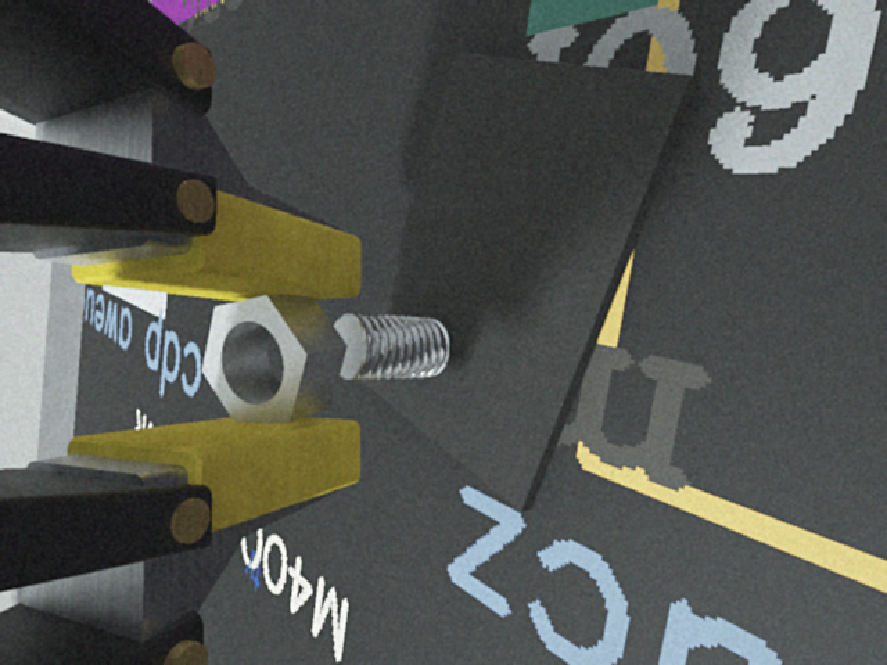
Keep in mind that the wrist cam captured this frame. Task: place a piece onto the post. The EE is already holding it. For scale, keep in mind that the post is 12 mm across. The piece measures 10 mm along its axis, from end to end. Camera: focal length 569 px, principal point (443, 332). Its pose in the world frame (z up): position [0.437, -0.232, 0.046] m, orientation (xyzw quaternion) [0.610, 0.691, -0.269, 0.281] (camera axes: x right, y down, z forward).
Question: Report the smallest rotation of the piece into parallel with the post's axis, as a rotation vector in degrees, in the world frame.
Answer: [20, -6, 0]
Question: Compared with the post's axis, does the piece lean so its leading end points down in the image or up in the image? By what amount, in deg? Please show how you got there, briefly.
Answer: Leading end at (296, 353)
10 mm back along its center line: (252, 362)
If it were straight, that would be at (239, 353)
The difference has a component of 8.9 px down in the image
At about 6.44 px/mm, that's 8.9 / 6.44 = 1.4 mm
Its rear end leans asin(1.4 / 10) = 8° that way, so its leading end points up in the image
=> up, 8°
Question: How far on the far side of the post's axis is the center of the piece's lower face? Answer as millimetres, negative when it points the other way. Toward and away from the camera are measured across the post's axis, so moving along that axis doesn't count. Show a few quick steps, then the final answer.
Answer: Leading end at (296, 353), post at (345, 346)
Gap along the axis ≈ 8.2 mm
Pushed straight on, it lands at (337, 354)
Its miss has a component of 8.4 px away from the camera
Scale that way ≈ 3.2 px/mm
Offset = 8.4 / 3.2 = 2.6 mm
=> 2.6
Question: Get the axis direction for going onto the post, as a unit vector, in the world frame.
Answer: [0.00, 0.00, -1.00]
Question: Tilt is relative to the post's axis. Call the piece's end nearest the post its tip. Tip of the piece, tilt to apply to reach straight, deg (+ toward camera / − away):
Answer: 19°
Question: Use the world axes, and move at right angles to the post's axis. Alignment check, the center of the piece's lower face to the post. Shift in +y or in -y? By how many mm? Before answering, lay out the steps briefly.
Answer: Move down in the image ≈ -1.4 mm, along [0.99, 0.13, 0.00]
Move away from the camera ≈ -2.6 mm, along [0.13, -0.99, 0.00]
y: -1.4 × 0.13 + -2.6 × -0.99 = 2.4 mm
=> +y, 2.4 mm
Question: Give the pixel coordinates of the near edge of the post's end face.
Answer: (365, 346)
